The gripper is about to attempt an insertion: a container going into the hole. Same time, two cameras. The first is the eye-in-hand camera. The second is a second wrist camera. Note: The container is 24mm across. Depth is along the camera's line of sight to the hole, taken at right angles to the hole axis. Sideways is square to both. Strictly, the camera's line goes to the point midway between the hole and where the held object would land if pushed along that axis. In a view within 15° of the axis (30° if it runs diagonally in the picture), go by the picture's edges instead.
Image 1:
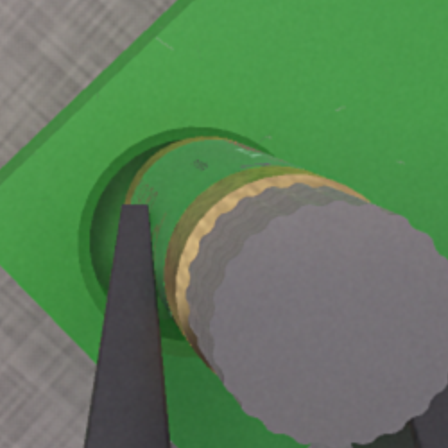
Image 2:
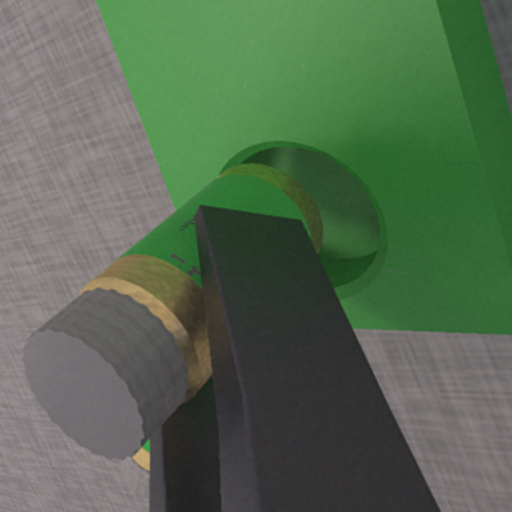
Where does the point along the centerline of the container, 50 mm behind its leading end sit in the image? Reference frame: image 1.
(302, 297)
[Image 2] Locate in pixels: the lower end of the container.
(267, 214)
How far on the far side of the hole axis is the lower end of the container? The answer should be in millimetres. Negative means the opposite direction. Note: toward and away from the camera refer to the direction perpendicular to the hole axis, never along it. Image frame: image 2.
0.5
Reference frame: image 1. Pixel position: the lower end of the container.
(202, 215)
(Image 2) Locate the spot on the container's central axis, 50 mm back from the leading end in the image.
(120, 356)
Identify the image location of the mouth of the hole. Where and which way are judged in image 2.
(292, 224)
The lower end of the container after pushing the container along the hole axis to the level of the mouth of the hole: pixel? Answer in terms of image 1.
(198, 212)
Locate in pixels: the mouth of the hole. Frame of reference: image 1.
(194, 243)
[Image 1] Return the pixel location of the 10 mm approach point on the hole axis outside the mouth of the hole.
(209, 256)
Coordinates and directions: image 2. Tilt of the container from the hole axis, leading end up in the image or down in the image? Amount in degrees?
0 degrees
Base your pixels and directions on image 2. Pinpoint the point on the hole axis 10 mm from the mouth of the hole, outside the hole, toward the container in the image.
(269, 247)
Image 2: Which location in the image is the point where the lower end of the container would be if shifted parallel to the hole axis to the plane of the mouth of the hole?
(273, 209)
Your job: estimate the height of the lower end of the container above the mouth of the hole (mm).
2.5 mm
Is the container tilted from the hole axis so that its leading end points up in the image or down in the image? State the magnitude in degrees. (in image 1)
0 degrees
